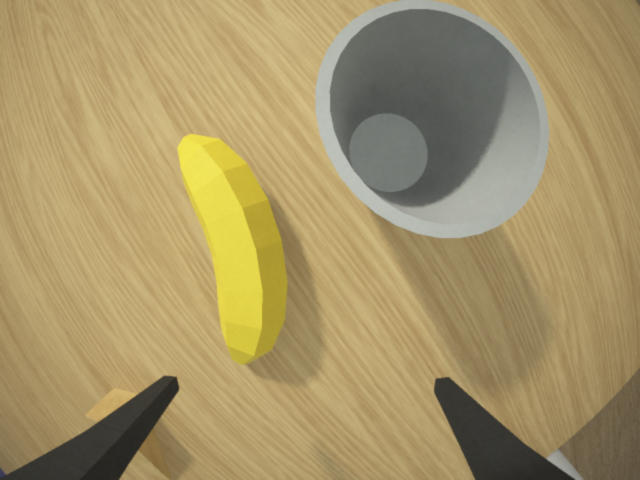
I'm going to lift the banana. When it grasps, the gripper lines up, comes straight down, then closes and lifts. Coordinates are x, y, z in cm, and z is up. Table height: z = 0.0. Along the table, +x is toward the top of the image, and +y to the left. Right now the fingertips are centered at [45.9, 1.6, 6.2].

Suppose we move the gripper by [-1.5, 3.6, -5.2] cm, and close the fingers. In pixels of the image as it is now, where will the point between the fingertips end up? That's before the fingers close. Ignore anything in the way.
[243, 355]

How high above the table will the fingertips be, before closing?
1.0 cm

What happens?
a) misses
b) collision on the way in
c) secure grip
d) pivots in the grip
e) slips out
e

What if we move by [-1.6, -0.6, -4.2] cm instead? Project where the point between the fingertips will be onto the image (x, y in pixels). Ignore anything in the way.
[320, 371]
